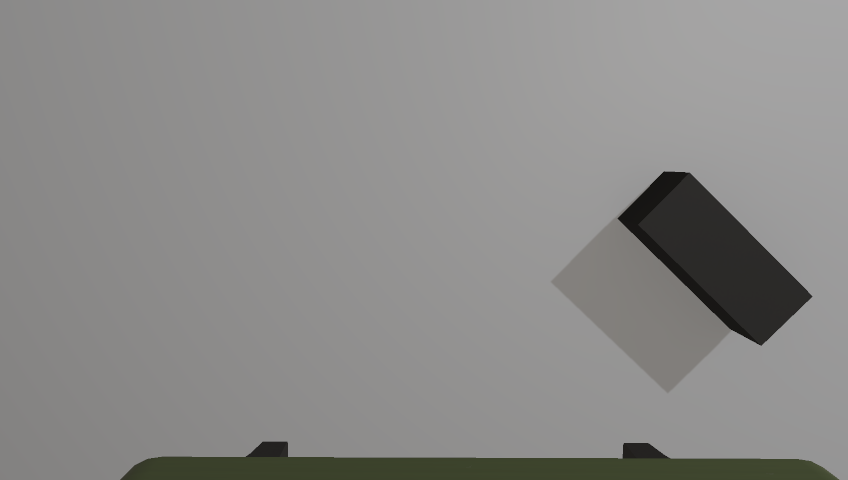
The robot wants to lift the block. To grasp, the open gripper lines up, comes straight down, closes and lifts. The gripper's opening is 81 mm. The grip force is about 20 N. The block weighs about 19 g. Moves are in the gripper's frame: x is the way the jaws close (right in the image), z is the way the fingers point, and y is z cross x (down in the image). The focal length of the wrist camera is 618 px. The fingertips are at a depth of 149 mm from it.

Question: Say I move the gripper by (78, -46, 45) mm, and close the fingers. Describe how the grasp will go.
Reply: It's held firmly, and lifts cleanly.

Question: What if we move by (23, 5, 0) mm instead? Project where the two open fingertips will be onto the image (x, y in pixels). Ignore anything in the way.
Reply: (384, 473) and (716, 474)

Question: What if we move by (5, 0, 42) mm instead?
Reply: (333, 388) and (595, 390)

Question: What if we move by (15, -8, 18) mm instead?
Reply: (358, 391) and (658, 393)

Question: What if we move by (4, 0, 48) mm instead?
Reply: (332, 381) and (586, 383)
